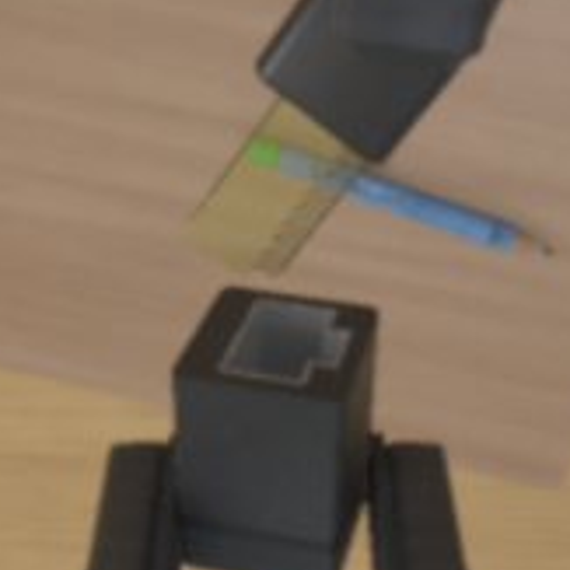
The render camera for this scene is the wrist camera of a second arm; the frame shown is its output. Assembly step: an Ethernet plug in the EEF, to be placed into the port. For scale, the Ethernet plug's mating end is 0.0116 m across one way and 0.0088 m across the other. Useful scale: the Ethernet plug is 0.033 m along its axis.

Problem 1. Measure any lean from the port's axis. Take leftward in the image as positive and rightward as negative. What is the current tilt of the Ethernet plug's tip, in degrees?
34°
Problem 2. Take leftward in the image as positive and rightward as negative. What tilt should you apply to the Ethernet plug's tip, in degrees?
-34°
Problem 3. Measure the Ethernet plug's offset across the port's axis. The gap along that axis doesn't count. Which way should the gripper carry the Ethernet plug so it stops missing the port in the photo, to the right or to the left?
It should carry it to the right.
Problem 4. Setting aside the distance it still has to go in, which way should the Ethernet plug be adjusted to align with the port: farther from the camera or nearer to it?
Nearer
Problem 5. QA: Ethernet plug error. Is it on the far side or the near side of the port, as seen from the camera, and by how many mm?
Far side, 1.0 mm
